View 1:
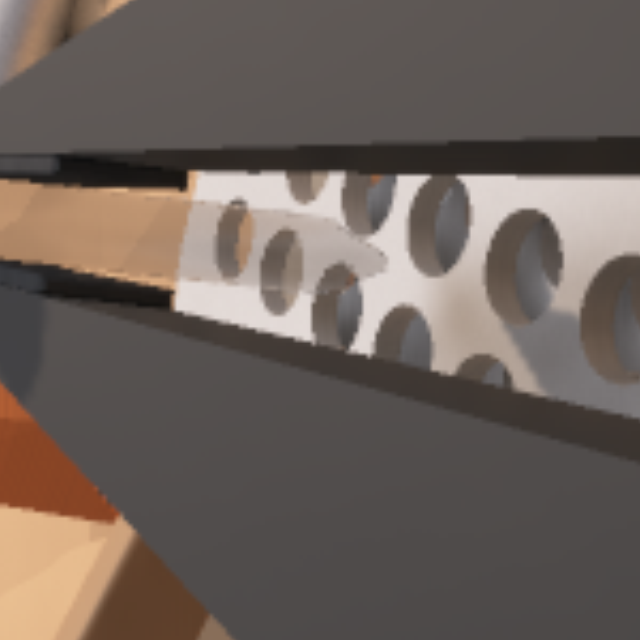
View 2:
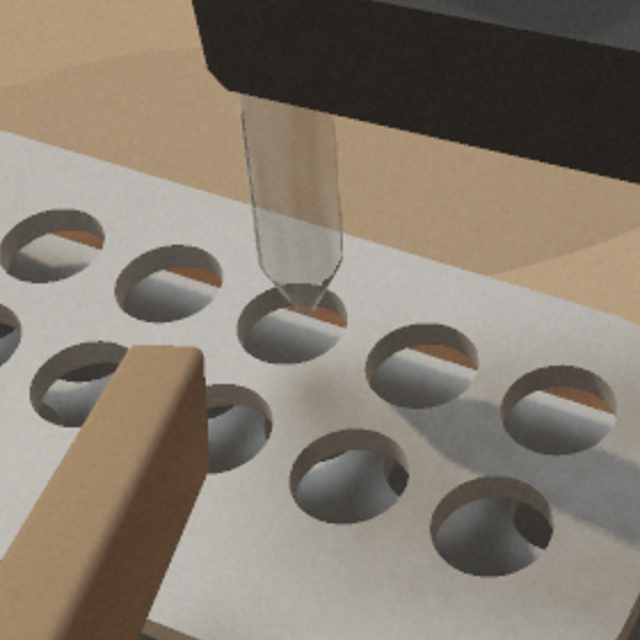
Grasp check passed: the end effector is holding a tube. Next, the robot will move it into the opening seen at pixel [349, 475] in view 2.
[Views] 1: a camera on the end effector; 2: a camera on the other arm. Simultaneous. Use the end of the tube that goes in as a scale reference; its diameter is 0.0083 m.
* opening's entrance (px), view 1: (479, 410)
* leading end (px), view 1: (381, 262)
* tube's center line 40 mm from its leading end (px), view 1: (30, 222)
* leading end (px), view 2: (305, 306)
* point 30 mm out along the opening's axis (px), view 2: (301, 257)
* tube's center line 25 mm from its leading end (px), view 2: (287, 116)
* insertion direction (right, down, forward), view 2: [0.04, 0.65, 0.76]
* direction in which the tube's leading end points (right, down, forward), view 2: [-0.05, 0.63, 0.78]
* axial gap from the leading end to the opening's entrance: 8 mm
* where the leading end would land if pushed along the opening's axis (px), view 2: (318, 361)
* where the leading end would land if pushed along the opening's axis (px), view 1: (455, 271)

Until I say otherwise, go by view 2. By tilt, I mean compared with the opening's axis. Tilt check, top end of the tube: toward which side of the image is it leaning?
Right

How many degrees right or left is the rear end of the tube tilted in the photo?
5° right.

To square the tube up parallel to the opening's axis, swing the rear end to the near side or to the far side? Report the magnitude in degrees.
far side, 3°

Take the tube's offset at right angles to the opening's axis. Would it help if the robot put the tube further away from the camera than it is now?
No

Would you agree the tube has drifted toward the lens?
No

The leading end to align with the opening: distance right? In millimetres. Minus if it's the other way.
1

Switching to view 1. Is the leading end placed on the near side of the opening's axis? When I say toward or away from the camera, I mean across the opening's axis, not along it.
no

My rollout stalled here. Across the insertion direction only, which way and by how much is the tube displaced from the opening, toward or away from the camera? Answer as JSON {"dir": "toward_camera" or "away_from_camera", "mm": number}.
{"dir": "away_from_camera", "mm": 6}
